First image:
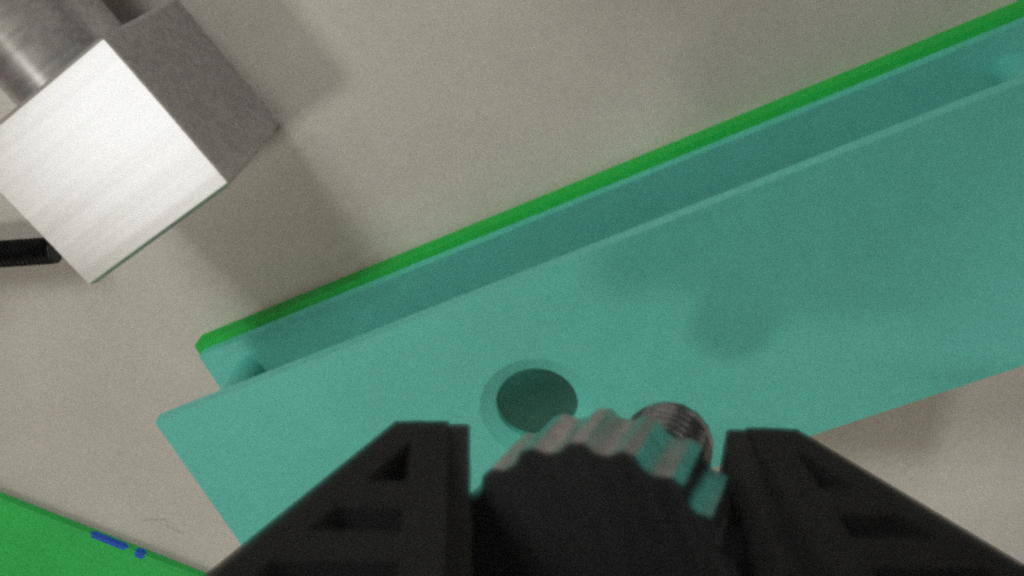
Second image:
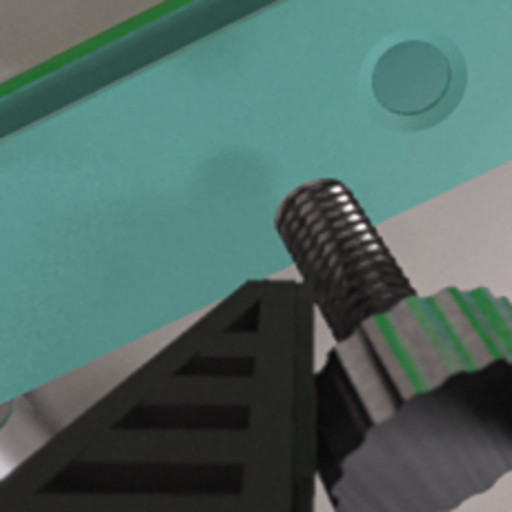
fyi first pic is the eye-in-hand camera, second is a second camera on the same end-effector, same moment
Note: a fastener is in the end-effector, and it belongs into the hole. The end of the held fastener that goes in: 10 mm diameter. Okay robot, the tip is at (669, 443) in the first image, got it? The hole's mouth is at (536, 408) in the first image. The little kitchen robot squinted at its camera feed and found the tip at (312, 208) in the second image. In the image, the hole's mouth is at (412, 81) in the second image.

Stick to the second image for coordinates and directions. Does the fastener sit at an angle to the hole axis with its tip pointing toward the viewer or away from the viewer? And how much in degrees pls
18 deg toward
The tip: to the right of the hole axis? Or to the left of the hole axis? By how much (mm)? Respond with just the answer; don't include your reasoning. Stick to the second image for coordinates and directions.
16.8 mm left
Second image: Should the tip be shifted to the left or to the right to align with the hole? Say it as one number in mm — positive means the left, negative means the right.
-16.8
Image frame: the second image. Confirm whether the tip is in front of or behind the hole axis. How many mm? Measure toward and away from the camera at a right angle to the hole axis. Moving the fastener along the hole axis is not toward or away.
2.4 mm behind
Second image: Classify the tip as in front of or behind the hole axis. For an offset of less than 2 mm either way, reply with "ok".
behind
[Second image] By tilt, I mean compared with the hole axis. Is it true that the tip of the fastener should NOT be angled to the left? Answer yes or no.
yes
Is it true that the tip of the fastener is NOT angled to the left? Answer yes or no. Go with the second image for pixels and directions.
no
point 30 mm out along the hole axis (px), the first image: (524, 567)
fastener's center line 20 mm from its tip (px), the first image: (627, 517)
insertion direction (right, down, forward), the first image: [0.06, -0.44, 0.90]
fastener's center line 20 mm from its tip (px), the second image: (388, 337)
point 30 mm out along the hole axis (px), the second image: (472, 192)
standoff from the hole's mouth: 17.9 mm
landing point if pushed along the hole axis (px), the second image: (298, 141)
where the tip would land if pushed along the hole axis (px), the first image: (659, 360)
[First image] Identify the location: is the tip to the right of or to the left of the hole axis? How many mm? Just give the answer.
15.6 mm right
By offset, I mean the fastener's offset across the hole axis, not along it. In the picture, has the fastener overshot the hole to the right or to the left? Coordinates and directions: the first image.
It has overshot to the right.
